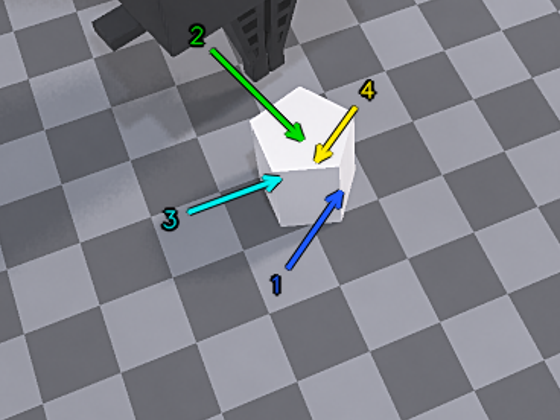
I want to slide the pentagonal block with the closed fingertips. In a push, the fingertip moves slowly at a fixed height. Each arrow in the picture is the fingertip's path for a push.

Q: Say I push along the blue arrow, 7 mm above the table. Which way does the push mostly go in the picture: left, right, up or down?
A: up

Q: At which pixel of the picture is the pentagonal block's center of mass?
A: (305, 160)

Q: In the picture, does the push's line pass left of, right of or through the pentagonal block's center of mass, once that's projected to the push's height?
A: Right of it

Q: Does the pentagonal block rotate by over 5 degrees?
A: Yes.
